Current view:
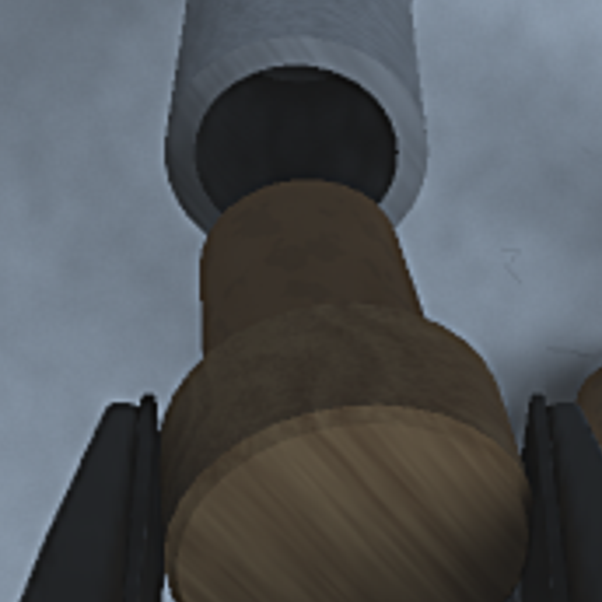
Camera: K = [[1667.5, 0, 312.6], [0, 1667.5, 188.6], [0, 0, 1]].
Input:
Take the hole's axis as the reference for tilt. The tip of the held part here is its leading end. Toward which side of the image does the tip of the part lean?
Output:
Left
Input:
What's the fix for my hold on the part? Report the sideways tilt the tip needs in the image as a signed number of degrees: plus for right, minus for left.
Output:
7°
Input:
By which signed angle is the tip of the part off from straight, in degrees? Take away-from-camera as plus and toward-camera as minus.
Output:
-3°
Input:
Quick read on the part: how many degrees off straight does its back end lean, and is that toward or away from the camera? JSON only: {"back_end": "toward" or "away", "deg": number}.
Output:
{"back_end": "away", "deg": 3}
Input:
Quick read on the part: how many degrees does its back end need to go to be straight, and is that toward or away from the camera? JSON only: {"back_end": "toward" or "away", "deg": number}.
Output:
{"back_end": "toward", "deg": 3}
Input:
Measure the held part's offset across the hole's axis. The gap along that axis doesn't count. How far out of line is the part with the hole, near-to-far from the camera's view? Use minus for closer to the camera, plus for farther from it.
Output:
+2.6 mm
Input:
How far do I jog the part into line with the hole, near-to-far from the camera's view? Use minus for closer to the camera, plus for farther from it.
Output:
-2.6 mm
